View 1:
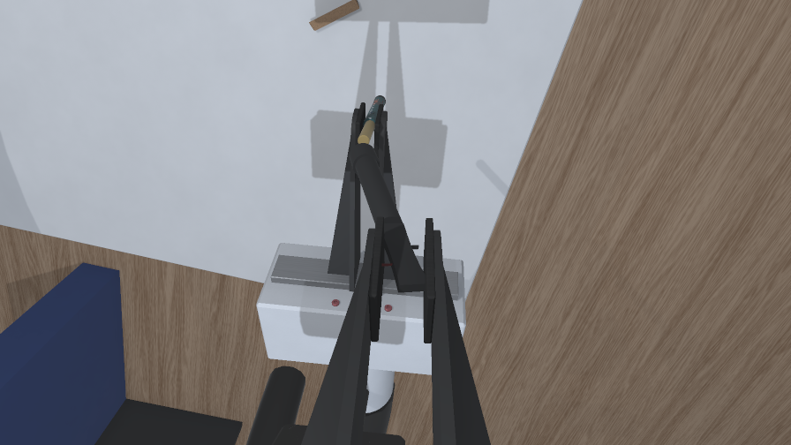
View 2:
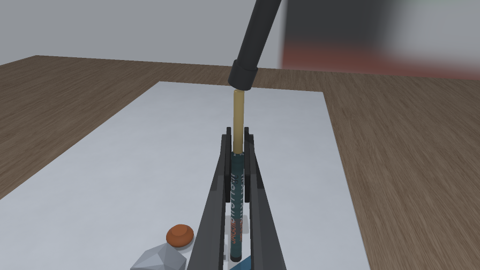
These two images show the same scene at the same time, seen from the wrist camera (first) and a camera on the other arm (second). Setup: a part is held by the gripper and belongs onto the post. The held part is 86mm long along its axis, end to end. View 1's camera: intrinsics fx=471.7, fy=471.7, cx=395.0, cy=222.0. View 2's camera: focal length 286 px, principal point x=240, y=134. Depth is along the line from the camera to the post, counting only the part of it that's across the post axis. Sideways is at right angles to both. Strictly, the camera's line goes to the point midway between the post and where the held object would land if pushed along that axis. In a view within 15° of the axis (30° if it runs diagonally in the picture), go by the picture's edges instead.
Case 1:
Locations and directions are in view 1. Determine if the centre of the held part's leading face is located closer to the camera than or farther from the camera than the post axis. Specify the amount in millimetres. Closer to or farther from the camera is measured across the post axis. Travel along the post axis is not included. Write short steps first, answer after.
View 1: leading end at x=362, y=154, post at x=363, y=141
View 2: leading end at x=239, y=84, post at x=239, y=90
Let g be the gap along the axis, d the offset away from view 1's camera, and s the offset to the right in view 1
s ≈ 1.6 mm
In view 1 it looks 5.6 mm out along the axis: 0.26 g + 0.97 d - 0.01 s = 5.6
In view 2 it looks 2.6 mm out along the axis: 0.97 g - 0.24 d - 0.08 s = 2.6
Solving: g = 4.0 mm, d = 4.7 mm
So: Farther, 4.7 mm
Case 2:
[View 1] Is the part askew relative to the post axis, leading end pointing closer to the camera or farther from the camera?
Closer
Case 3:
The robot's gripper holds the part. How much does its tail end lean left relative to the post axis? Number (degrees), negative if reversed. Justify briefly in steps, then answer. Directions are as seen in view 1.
Leading end at x=362, y=154
50 mm back along its center line: x=387, y=219
If it were straight, that would be at x=347, y=193
The difference has a component of 47.9 px right
At about 2.84 px/mm, that's 47.9 / 2.84 = 16.9 mm
Its tail end leans asin(16.9 / 50) = 20° that way, so its leading end points left
So: -20
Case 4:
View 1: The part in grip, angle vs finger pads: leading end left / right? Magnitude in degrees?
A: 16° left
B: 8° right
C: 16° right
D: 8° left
A
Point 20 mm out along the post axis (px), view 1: x=358, y=152
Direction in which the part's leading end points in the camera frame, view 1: [-0.24, -0.58, 0.78]
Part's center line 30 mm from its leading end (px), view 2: x=261, y=21
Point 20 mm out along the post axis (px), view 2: x=239, y=48
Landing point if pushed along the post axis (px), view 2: x=239, y=92
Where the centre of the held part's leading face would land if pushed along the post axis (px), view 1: x=363, y=152
